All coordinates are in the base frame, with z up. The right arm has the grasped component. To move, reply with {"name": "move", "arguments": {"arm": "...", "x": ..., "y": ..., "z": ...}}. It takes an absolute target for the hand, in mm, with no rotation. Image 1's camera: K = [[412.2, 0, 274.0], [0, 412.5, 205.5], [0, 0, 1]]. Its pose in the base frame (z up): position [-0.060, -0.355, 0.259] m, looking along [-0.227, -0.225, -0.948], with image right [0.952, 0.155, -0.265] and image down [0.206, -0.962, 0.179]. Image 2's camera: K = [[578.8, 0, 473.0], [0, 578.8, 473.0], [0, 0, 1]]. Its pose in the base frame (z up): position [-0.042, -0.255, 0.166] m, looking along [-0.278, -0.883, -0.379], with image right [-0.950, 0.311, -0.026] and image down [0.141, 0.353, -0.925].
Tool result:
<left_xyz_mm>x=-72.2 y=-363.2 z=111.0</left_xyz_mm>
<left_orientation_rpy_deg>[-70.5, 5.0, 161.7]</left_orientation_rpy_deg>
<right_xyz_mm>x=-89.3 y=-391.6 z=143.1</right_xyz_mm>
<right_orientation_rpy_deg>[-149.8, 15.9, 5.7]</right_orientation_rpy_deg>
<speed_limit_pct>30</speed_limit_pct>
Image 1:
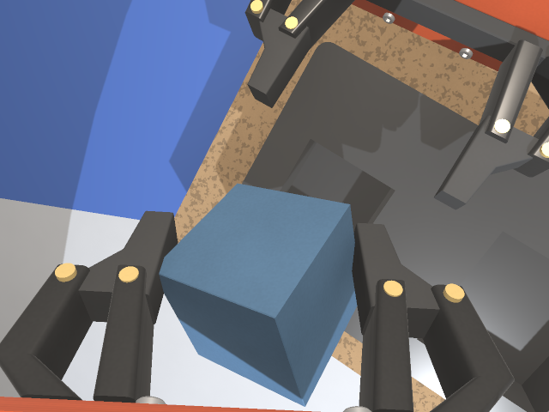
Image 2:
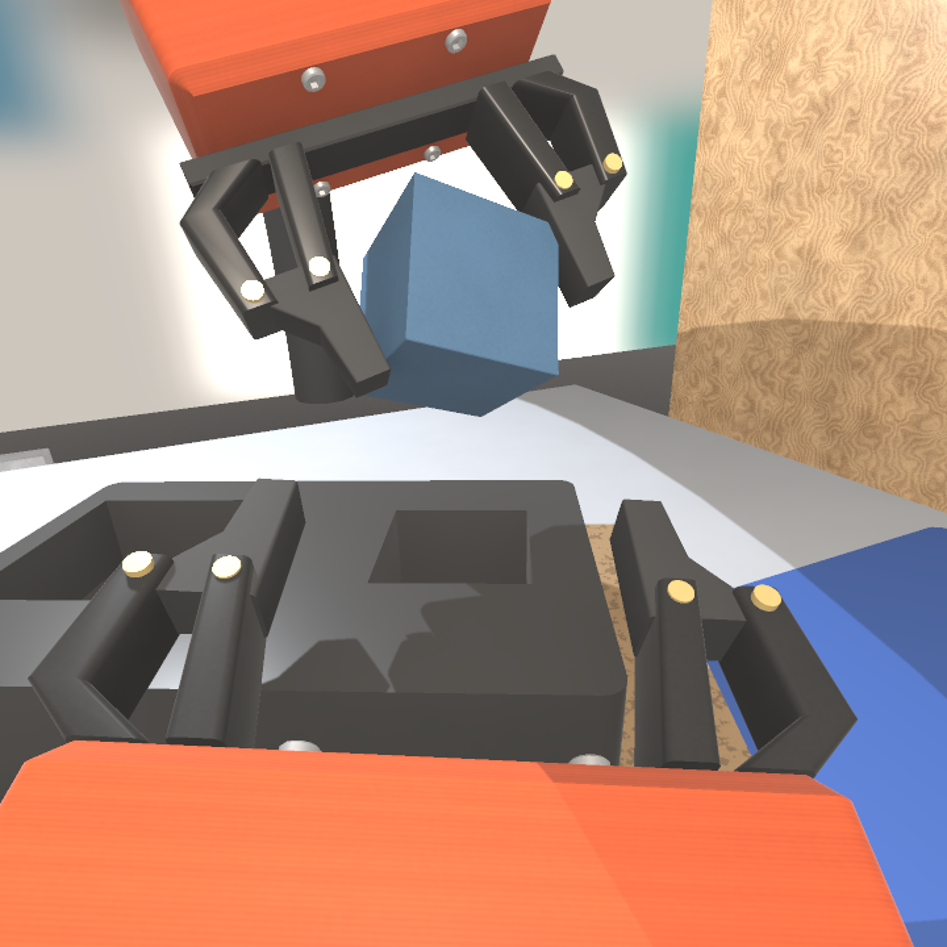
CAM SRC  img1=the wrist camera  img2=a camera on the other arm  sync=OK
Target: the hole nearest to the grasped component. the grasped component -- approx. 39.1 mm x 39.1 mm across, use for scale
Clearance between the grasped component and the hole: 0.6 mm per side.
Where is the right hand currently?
x=-89.3 y=-391.6 z=143.1
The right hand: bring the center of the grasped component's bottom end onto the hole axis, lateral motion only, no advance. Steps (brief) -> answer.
Now at x=-89.3 y=-391.6 z=143.1
Move by x=1.4 y=4.4 z=0.0
x: -89.3 + 1.4 = -87.9
y: -391.6 + 4.4 = -387.2
z: 143.1 + 0.0 = 143.1
Answer: {"name": "move", "arguments": {"arm": "right", "x": -87.9, "y": -387.2, "z": 143.1}}
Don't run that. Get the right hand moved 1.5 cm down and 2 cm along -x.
{"name": "move", "arguments": {"arm": "right", "x": -109.3, "y": -391.6, "z": 128.1}}
